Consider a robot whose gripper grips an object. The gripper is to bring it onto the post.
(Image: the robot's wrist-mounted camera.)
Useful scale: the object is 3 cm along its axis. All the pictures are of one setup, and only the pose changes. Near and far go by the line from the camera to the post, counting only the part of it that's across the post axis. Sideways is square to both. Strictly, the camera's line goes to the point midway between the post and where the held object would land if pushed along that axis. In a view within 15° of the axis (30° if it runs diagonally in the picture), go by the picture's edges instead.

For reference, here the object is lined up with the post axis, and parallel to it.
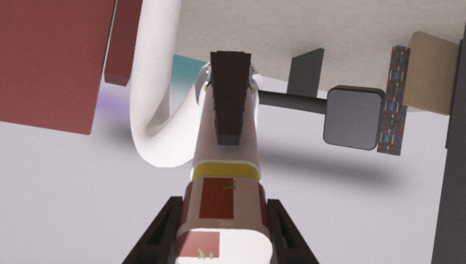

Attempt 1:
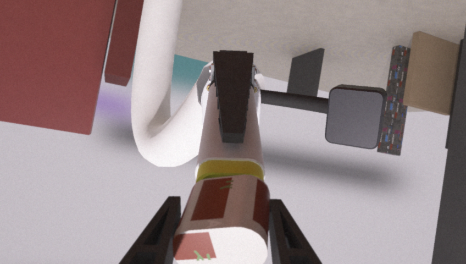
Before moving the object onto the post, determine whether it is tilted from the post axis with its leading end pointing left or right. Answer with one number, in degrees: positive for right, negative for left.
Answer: 7
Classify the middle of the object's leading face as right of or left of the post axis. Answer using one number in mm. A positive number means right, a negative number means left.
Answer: 0.1
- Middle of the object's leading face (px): (230, 195)

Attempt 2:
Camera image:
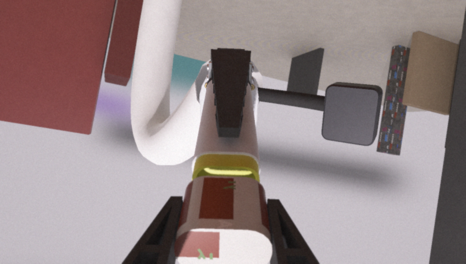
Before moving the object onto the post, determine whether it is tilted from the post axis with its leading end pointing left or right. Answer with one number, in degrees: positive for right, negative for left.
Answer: 0
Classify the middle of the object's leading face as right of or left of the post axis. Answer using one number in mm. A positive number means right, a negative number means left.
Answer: 0.0
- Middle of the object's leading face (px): (225, 195)

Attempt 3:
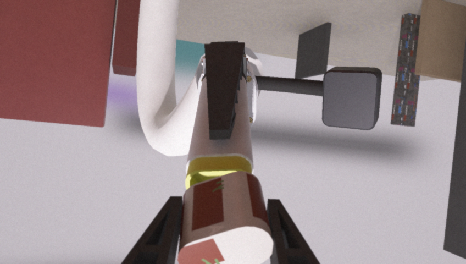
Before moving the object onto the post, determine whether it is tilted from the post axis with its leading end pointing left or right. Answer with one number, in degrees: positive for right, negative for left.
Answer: -4
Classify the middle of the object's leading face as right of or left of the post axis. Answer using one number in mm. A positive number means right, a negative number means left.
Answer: 1.6
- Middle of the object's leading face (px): (222, 195)

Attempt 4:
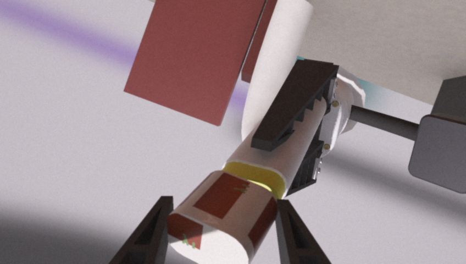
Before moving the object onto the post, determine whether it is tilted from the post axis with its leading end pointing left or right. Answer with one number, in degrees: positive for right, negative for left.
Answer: 3
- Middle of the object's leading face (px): (240, 197)

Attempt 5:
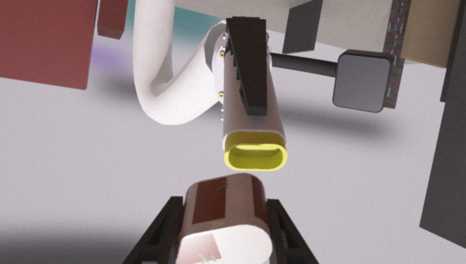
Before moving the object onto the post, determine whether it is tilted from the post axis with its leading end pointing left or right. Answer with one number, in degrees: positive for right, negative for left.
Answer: 1
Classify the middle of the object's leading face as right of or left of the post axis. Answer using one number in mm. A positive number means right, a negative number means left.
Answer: -14.2
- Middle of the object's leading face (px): (225, 195)

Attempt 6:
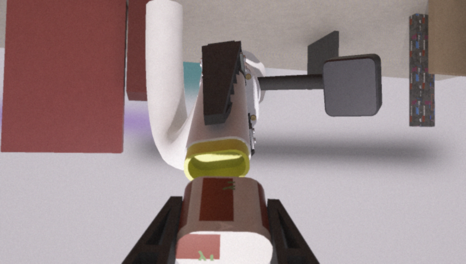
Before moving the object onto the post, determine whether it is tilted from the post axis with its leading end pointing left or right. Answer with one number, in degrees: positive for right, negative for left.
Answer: -1
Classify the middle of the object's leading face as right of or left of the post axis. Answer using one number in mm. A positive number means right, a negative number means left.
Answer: 4.0
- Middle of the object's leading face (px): (224, 195)

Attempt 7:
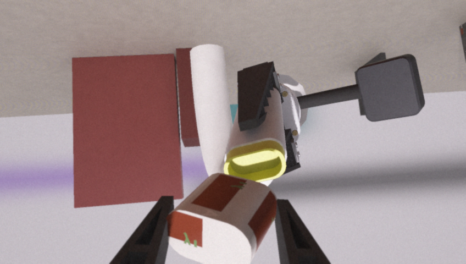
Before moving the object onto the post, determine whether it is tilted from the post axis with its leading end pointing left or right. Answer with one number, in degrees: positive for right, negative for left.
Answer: 18
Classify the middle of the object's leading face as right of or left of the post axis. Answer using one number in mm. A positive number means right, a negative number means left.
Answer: -4.9
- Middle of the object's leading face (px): (240, 198)
